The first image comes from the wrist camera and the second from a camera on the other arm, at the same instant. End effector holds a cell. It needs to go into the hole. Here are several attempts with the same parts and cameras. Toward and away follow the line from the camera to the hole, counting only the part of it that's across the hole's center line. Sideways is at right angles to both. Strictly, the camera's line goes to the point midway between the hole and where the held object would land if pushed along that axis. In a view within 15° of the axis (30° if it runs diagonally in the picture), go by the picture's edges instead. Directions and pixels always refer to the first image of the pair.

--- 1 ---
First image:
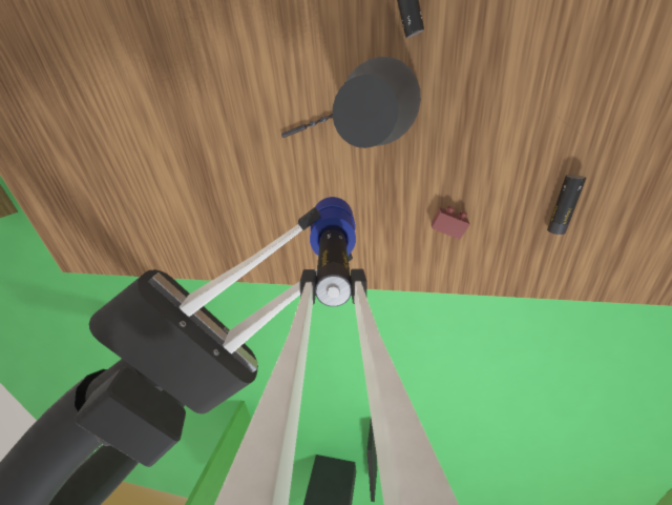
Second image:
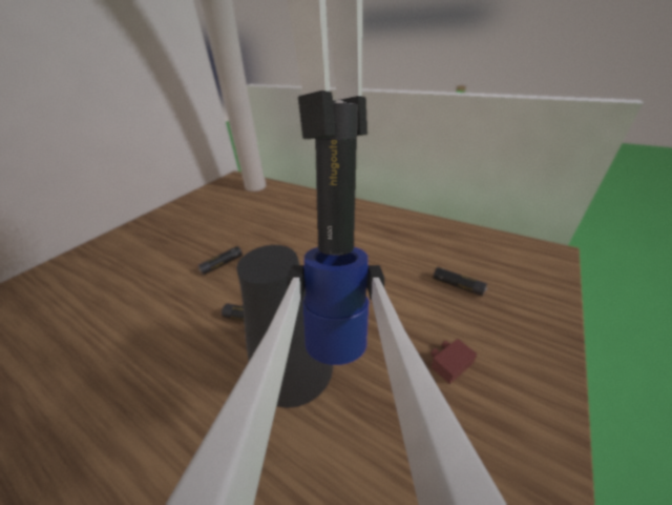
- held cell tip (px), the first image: (332, 242)

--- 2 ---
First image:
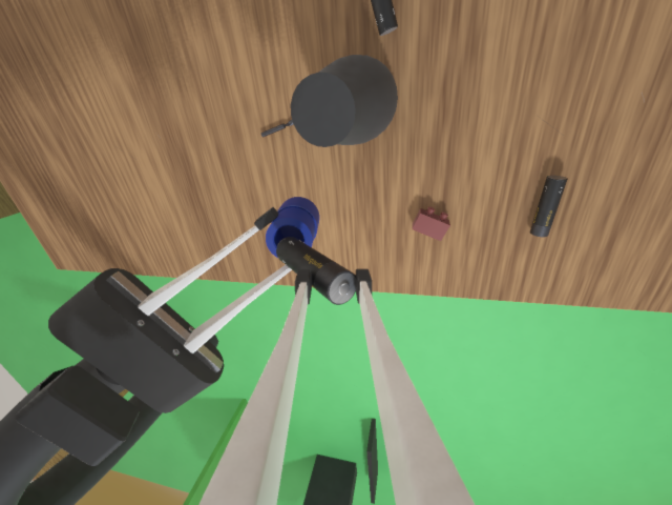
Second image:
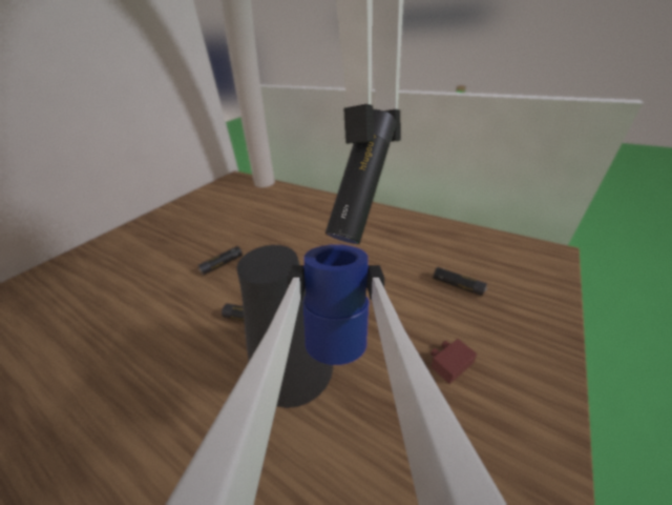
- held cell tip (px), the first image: (288, 249)

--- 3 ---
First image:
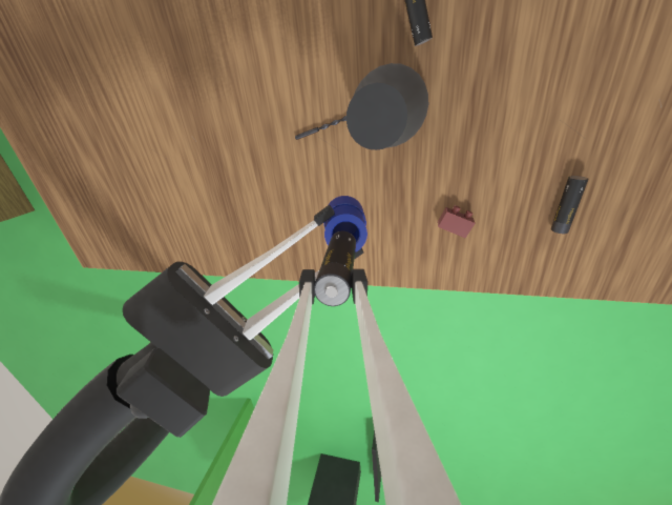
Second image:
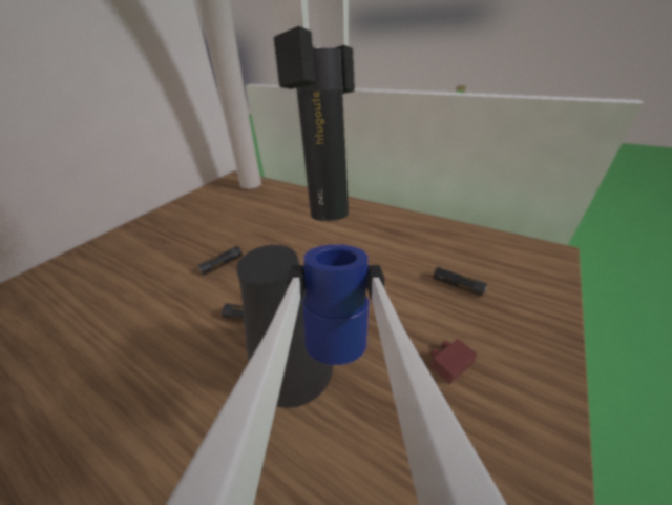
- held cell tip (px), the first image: (342, 243)

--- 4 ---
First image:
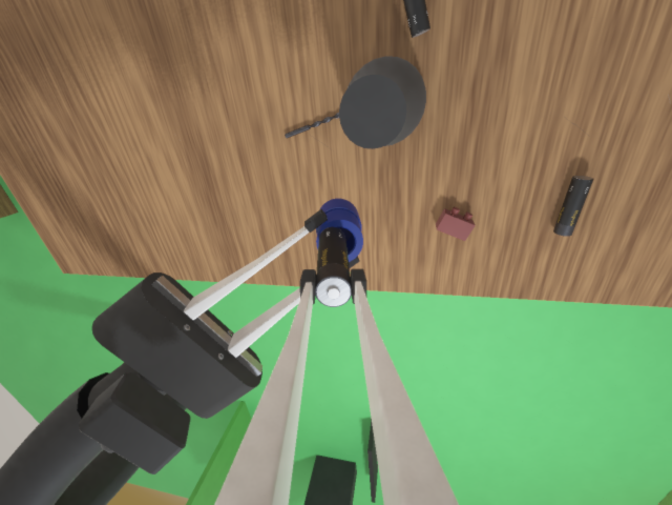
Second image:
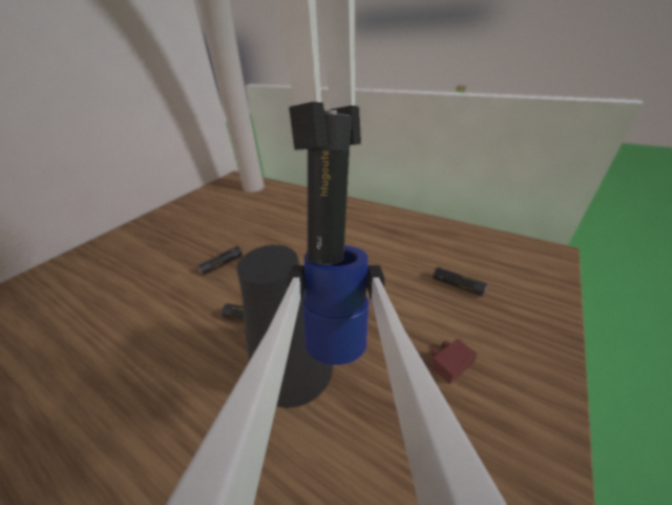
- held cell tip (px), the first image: (332, 239)
